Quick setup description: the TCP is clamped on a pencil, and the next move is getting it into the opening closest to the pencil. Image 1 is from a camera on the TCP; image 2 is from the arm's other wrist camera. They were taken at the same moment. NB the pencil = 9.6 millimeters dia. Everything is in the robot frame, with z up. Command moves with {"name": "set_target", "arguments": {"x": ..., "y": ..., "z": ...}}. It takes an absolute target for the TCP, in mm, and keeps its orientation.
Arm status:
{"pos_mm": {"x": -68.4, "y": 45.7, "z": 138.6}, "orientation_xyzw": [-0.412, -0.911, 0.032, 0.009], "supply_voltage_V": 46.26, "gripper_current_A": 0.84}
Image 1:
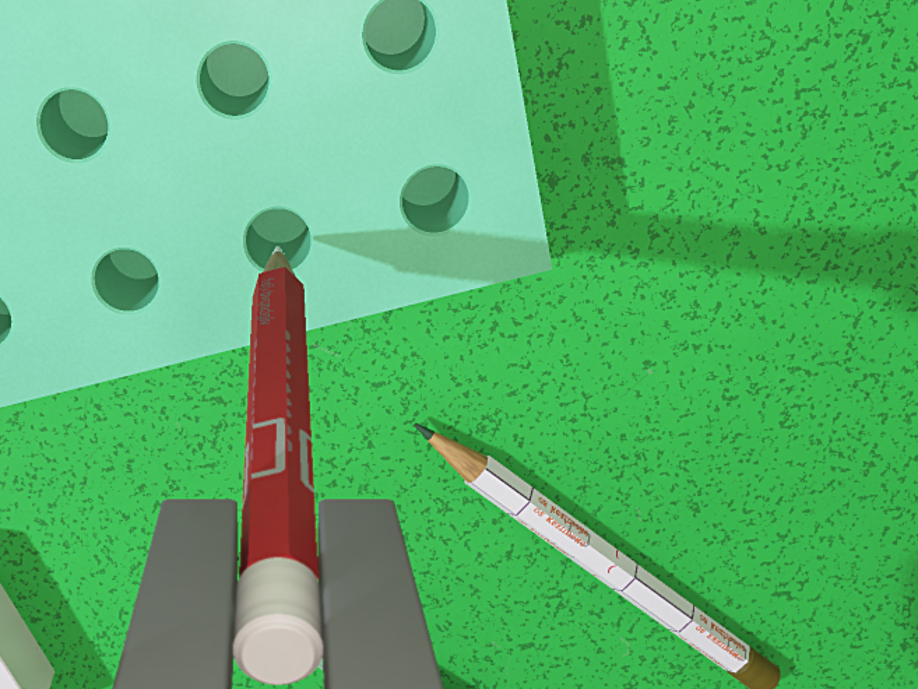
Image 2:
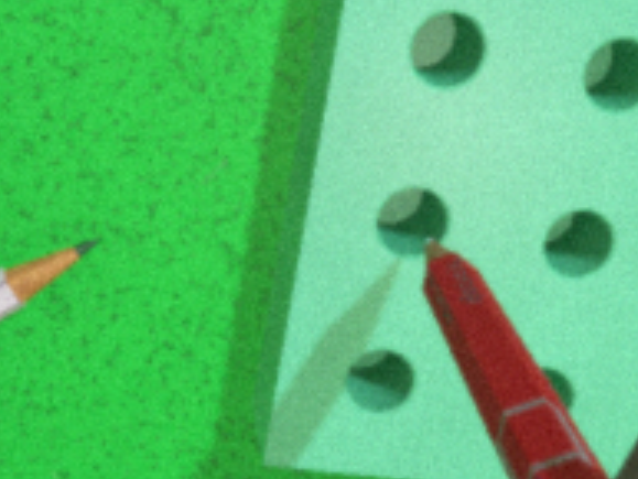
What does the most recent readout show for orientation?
[-0.412, -0.911, 0.032, 0.009]
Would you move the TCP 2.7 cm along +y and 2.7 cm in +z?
{"name": "set_target", "arguments": {"x": -68.4, "y": 72.7, "z": 165.6}}
